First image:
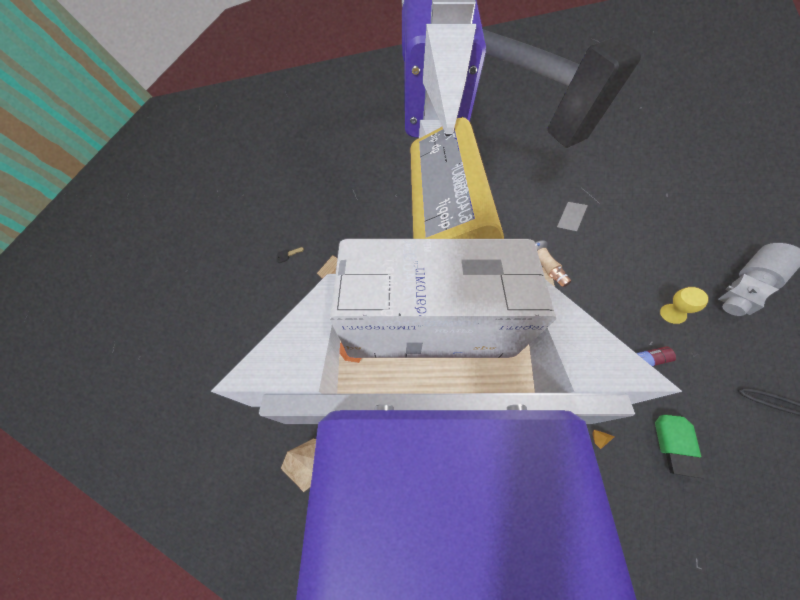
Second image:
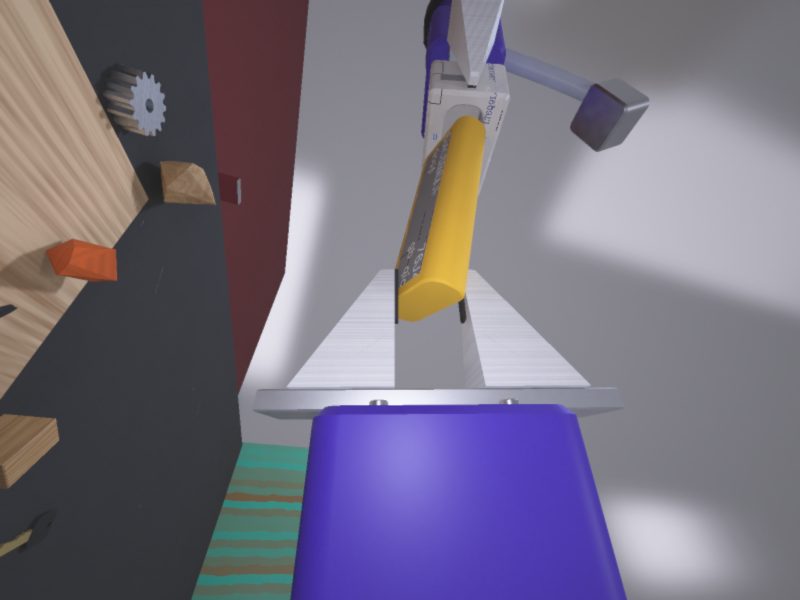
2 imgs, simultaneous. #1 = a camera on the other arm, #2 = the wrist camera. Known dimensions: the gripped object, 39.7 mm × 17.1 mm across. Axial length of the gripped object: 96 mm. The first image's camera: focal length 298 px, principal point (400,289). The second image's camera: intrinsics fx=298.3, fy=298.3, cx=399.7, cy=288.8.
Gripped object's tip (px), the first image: (457,249)
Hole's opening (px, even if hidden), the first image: (445,269)
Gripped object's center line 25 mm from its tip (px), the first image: (451,213)
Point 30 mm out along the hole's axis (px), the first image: (440,214)
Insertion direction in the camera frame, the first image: [0.00, 0.87, -0.50]
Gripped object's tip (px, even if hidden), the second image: (453,148)
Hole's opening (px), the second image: (458,145)
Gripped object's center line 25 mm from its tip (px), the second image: (446,179)
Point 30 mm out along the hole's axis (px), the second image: (458,180)
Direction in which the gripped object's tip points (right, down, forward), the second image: [0.22, -0.85, 0.49]
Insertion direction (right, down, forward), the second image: [0.09, -0.87, 0.49]
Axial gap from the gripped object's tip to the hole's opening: 13.4 mm
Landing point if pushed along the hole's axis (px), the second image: (453,133)
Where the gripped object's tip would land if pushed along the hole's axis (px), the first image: (460,274)
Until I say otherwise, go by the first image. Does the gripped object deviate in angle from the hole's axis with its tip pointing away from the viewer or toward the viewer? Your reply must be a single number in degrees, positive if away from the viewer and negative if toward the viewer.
-7
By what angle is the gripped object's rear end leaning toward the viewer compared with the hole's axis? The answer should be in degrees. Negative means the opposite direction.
-7
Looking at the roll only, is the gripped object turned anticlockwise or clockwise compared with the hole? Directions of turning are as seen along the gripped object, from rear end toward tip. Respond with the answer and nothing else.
Clockwise
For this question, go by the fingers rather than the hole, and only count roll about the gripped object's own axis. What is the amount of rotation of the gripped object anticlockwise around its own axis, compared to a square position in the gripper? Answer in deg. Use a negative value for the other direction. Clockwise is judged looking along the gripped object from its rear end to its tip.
-29
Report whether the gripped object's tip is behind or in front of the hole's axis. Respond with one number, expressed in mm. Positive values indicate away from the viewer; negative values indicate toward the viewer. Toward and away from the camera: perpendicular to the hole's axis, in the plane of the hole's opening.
5.5
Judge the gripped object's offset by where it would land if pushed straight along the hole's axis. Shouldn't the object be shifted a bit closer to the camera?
Yes
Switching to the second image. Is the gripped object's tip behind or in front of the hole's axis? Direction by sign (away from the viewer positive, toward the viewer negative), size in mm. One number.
-7.5
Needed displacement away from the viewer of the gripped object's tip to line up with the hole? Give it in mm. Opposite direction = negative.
7.5
